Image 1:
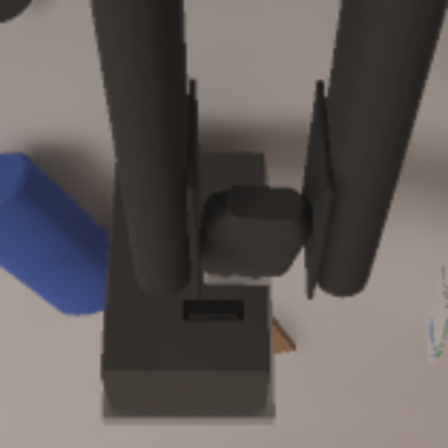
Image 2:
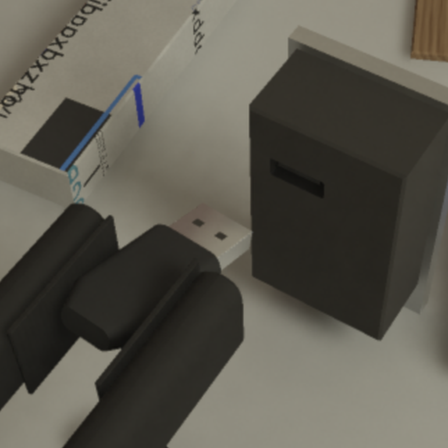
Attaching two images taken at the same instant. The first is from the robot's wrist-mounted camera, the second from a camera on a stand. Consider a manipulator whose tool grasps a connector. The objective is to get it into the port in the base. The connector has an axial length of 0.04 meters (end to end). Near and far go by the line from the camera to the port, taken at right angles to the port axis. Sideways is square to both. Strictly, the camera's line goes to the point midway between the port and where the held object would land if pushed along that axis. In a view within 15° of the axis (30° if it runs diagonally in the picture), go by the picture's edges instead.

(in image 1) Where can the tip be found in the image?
x=236, y=273

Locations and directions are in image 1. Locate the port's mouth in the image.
x=213, y=310

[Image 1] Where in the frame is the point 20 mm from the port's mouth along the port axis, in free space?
x=212, y=257

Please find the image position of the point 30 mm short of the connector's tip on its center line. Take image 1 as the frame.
x=256, y=223

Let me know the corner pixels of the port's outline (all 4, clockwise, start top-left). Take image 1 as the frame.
x=182, y=299, x=243, y=299, x=244, y=321, x=182, y=321

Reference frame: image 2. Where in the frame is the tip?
x=226, y=225

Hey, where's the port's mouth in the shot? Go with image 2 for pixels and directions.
x=296, y=178

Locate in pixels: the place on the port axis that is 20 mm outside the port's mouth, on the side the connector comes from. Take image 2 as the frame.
x=242, y=247

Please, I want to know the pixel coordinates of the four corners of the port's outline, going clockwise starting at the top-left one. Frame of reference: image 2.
x=269, y=157, x=324, y=183, x=323, y=199, x=269, y=173

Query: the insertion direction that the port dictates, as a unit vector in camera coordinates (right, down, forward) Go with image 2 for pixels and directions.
[0.54, -0.69, 0.49]

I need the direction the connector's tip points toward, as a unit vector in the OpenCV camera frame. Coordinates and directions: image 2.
[0.58, -0.45, 0.68]

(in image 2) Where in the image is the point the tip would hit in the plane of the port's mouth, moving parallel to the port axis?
x=277, y=161

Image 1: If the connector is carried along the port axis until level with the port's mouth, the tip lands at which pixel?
x=235, y=321

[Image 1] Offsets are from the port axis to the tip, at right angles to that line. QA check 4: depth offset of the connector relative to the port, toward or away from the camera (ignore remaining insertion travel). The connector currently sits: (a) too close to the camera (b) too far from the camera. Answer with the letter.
a

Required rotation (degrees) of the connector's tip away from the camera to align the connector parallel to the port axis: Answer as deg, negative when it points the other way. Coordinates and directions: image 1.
-17.3

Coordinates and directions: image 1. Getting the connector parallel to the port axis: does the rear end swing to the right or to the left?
left

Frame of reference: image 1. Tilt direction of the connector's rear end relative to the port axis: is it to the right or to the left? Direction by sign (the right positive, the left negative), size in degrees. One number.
+4.7

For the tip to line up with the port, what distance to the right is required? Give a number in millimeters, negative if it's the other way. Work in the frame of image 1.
-5

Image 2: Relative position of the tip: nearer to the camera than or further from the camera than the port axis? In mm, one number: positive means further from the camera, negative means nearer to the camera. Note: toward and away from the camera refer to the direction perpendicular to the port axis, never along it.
-1

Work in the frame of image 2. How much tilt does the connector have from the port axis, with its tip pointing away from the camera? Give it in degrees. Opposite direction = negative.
+14.4

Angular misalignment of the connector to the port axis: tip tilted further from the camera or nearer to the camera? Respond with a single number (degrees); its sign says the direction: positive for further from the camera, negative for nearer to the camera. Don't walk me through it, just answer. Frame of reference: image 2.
+14.4
